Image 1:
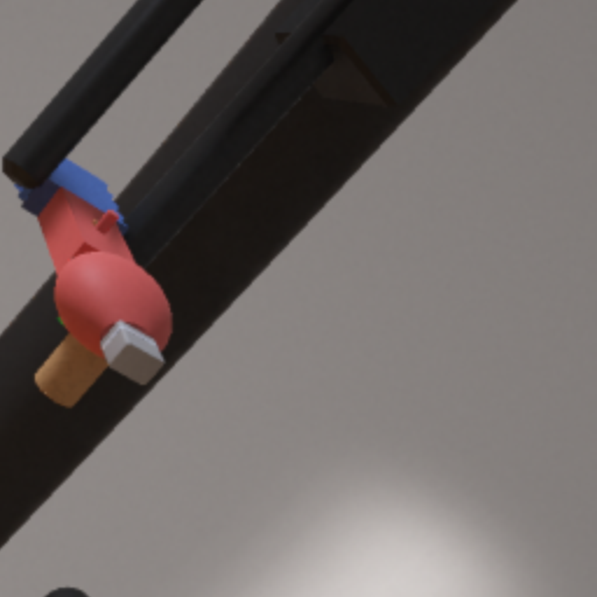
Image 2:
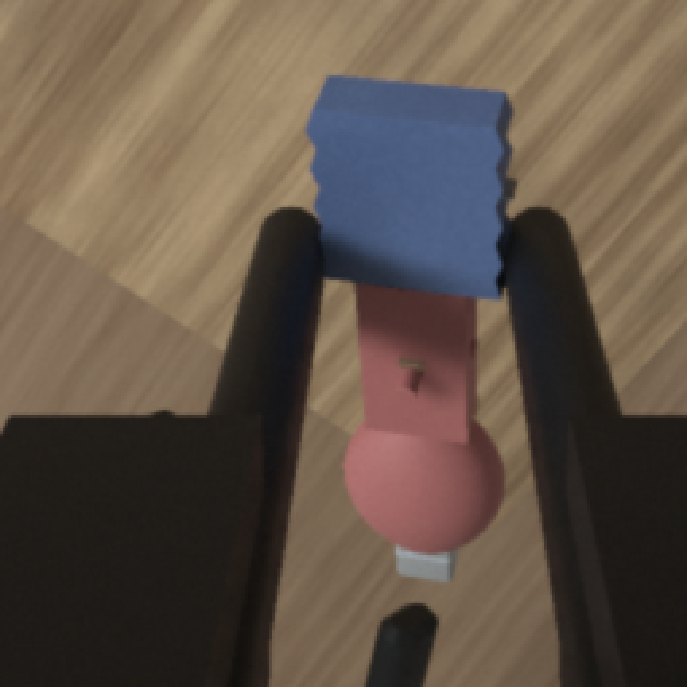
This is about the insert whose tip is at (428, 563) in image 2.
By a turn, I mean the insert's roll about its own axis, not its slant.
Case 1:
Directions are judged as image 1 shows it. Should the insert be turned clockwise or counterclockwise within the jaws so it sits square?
clockwise

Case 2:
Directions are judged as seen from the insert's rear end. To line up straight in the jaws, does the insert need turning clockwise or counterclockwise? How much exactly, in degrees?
counterclockwise, 12 deg

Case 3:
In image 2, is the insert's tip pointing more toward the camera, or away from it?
away

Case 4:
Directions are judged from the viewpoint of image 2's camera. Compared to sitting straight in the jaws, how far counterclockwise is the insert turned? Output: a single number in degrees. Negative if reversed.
-12
